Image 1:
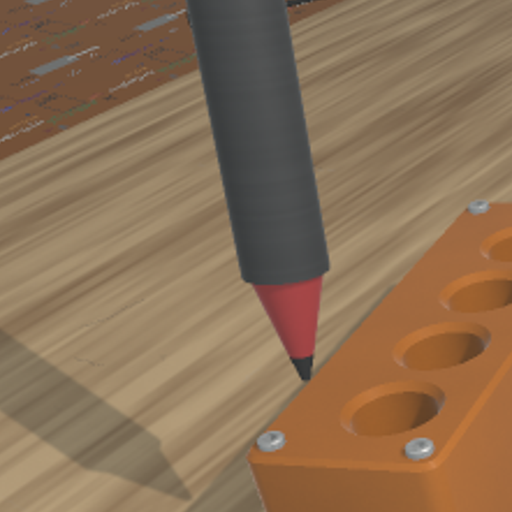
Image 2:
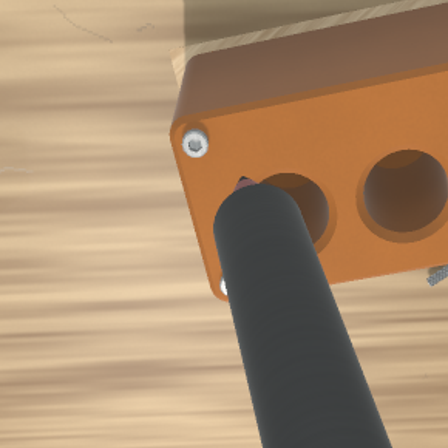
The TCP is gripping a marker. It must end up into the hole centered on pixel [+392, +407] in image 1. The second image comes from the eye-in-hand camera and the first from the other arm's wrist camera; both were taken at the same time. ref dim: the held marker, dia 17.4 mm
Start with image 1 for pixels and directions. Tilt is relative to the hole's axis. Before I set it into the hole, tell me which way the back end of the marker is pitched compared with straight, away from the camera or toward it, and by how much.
Away from the camera by 7°
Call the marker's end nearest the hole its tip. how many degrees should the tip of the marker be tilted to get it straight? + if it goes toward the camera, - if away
-7°
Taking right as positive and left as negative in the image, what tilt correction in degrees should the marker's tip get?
6°
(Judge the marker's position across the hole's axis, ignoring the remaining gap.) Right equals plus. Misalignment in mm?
-15 mm
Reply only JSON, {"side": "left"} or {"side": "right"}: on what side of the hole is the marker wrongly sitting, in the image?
{"side": "left"}
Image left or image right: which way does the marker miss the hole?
Image left
